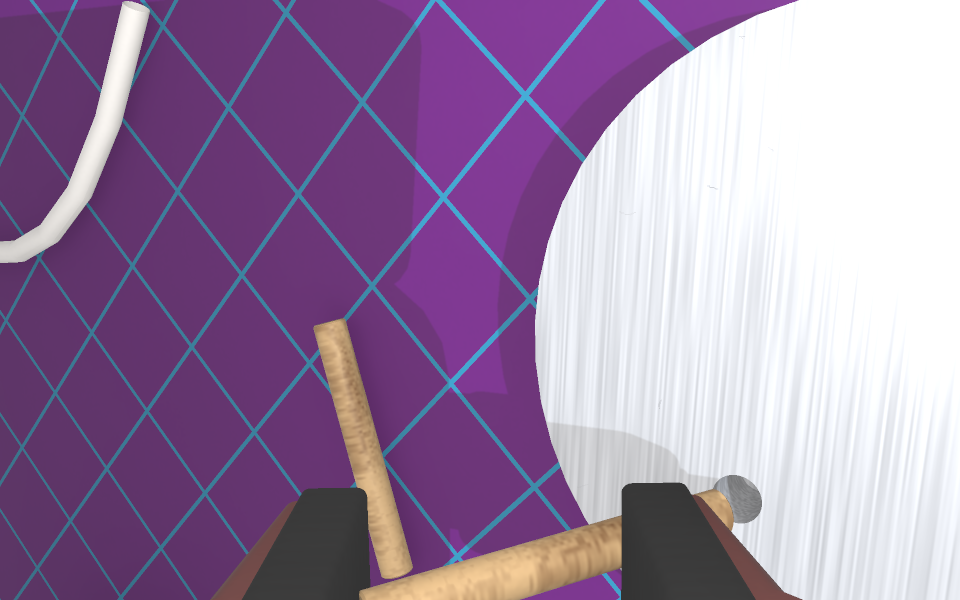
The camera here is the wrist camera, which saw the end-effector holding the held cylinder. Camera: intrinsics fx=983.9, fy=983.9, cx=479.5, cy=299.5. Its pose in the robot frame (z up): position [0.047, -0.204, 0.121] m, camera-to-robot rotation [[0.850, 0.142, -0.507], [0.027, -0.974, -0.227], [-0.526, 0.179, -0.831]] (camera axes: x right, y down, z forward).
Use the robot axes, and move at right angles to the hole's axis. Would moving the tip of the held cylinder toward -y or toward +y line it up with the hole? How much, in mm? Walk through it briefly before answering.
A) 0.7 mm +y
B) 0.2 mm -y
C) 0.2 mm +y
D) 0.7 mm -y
Move to the right ≈ 0.0 mm, along [1.00, 0.03, 0.00]
Move toward the bottom of the picture ≈ 0.7 mm, along [0.03, -1.00, 0.00]
y: 0.0 × 0.03 + 0.7 × -1.0 = -0.7 mm
Final answer: D

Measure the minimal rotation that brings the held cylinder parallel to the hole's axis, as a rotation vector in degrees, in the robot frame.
[-6, 34, 0]

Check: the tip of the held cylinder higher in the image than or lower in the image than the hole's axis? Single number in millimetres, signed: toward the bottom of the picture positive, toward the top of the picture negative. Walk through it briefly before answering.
Tip at x=720, y=511, hole at x=736, y=499
Gap along the axis ≈ 5.9 mm
Pushed straight in, it lands at x=736, y=493
Its miss has a component of 5.5 px toward the top of the picture
Scale that way ≈ 7.9 px/mm
Offset = 5.5 / 7.9 = 0.7 mm
Final answer: -0.7

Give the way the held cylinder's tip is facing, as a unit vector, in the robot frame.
[0.56, 0.10, -0.82]

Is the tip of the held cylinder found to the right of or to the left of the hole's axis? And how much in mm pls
0.0 mm

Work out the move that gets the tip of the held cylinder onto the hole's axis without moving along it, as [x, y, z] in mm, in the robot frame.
[0.1, -0.7, 0.0]

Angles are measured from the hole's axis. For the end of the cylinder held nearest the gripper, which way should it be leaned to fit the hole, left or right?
right

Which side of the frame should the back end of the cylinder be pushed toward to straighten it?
Right

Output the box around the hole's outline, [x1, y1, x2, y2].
[712, 475, 762, 523]

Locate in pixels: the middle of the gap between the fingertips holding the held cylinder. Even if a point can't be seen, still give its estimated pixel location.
x=495, y=578

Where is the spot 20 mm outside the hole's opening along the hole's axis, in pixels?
x=675, y=567

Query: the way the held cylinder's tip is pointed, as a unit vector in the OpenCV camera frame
[0.91, -0.16, 0.38]

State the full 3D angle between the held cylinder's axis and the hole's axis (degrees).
34
